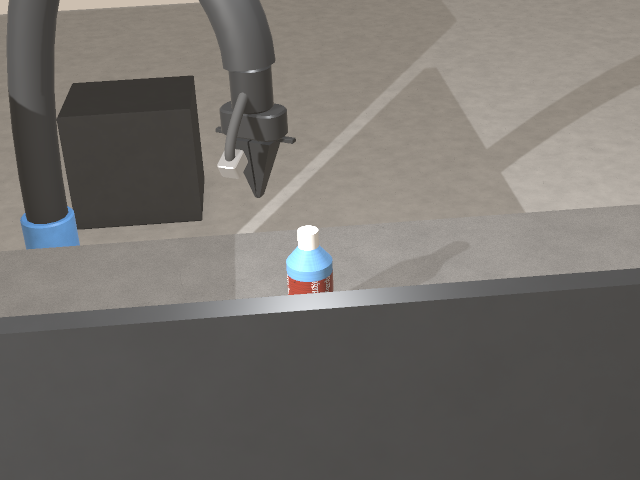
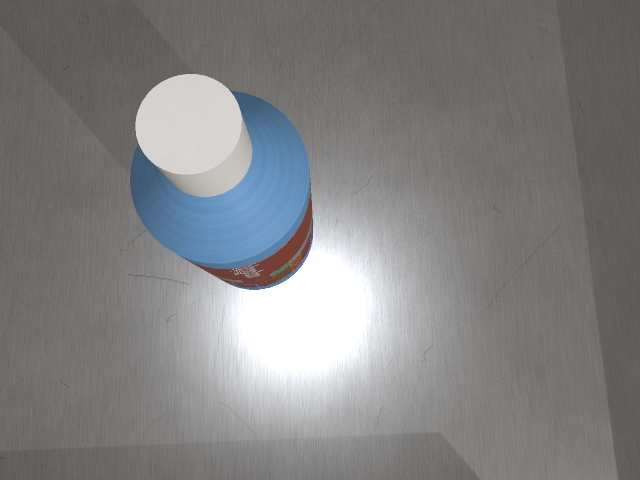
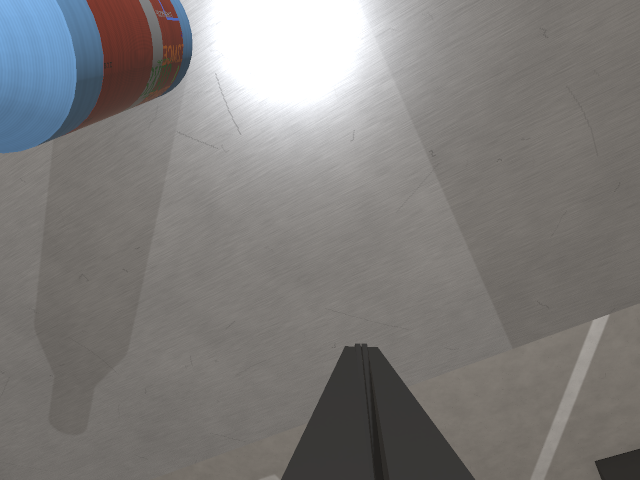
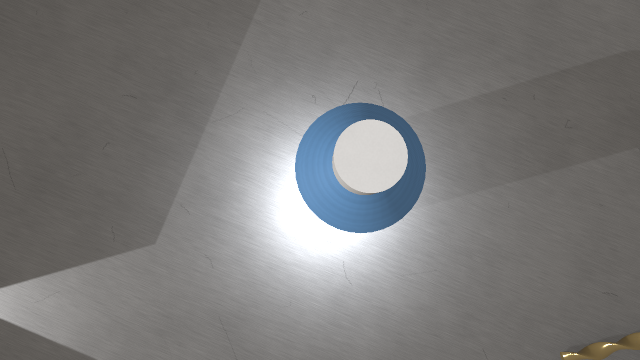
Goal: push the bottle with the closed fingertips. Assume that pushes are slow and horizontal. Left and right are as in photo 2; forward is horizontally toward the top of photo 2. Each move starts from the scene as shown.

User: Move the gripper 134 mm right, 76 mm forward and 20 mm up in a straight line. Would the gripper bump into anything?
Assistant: No

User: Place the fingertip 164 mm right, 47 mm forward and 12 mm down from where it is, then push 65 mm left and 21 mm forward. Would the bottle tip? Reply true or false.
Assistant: true

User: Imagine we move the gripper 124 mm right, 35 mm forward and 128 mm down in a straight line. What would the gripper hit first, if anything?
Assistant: The bottle

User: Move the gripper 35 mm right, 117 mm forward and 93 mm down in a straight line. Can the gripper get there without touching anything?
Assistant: No.

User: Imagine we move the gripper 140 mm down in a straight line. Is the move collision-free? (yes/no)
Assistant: yes
